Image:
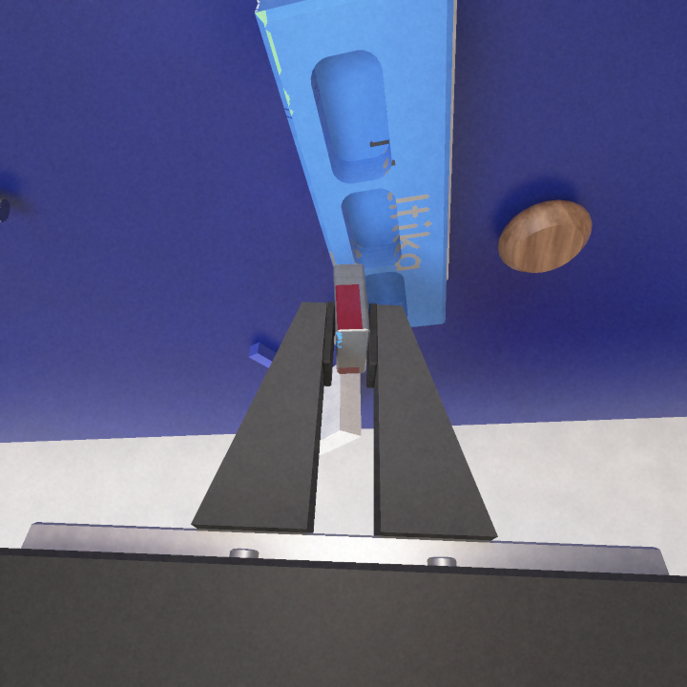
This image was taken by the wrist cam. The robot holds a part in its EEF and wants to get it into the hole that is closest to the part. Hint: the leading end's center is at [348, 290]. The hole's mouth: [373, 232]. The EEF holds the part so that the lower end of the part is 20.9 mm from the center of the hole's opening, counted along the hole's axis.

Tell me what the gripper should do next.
Swing the part's back end 2.5 degrees to the left and 2.4 degrees toward the viewer, pivoting on its leading end. Turn it 11.5 degrees anticlockwise, as seen from its back end. Shift the part 8.5 mm to the right and 4.1 mm toward the viewer. Then guide it straight in.

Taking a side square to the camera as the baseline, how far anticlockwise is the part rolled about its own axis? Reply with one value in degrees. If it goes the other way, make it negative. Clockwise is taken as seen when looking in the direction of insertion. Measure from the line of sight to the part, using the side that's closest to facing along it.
-3.1
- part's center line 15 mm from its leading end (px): [350, 331]
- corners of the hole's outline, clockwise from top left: [338, 195], [394, 185], [402, 264], [356, 270]
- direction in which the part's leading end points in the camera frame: [-0.05, -0.86, 0.51]
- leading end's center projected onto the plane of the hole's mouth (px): [347, 243]
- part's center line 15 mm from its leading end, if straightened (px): [348, 330]
